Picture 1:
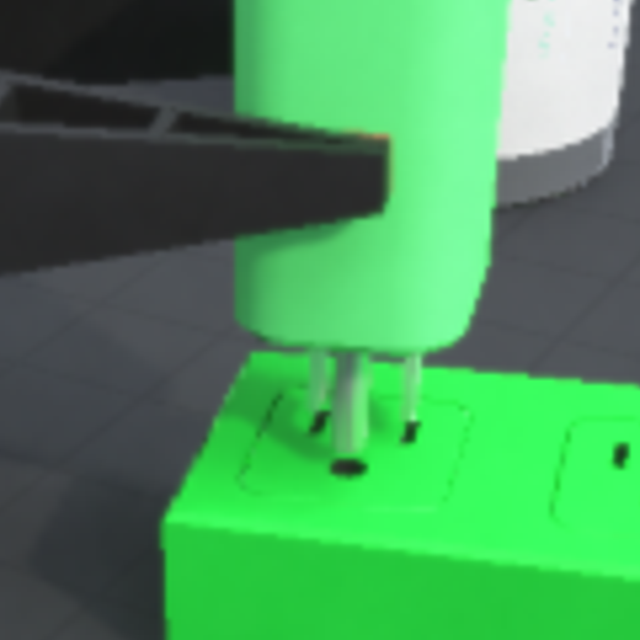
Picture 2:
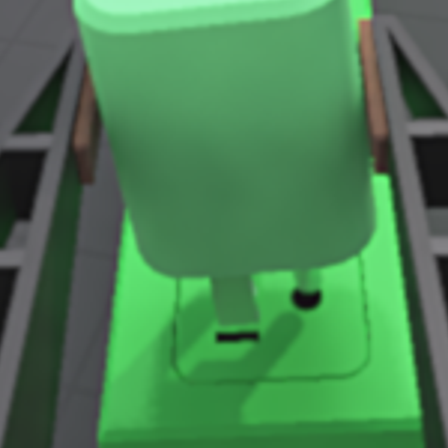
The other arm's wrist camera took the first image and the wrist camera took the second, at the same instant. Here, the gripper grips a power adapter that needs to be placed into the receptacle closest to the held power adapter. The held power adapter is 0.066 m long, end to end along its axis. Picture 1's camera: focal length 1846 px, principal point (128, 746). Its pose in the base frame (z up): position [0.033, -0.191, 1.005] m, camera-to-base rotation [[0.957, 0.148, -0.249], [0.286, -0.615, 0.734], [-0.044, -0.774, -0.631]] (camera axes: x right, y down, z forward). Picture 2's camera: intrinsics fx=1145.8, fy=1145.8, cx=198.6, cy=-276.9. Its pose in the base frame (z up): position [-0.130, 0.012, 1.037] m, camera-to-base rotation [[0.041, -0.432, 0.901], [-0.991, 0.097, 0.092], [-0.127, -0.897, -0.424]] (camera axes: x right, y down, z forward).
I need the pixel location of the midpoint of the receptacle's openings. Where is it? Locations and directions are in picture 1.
(357, 446)
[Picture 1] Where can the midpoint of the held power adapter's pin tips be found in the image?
(356, 426)
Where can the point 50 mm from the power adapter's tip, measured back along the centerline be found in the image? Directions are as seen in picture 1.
(374, 45)
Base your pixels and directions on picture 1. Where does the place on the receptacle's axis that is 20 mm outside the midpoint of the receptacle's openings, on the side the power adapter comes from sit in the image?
(362, 310)
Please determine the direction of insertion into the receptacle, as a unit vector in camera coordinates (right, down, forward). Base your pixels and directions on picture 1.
[0.04, 0.77, 0.63]
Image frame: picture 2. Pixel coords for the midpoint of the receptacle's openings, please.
(269, 298)
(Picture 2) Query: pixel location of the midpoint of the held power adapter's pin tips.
(272, 283)
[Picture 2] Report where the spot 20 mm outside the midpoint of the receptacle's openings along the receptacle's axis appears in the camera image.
(256, 208)
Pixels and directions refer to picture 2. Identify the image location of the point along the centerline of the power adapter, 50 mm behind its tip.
(225, 35)
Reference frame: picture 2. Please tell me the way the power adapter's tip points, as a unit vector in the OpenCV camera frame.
[0.16, 0.90, 0.42]
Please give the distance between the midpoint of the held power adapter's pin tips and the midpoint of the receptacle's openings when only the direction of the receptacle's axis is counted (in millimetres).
3.5 mm
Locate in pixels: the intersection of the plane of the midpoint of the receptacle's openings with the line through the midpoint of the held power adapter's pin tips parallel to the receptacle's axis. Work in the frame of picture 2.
(274, 299)
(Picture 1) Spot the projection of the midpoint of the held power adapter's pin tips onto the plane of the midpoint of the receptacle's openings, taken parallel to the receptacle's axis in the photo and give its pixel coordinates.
(355, 449)
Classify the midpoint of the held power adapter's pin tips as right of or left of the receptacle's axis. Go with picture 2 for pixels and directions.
Right
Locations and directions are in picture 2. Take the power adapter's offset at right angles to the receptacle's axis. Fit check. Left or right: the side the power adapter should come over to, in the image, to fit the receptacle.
Left
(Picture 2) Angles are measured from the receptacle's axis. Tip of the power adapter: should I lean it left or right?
Left.
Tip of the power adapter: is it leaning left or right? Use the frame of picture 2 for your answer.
Right.
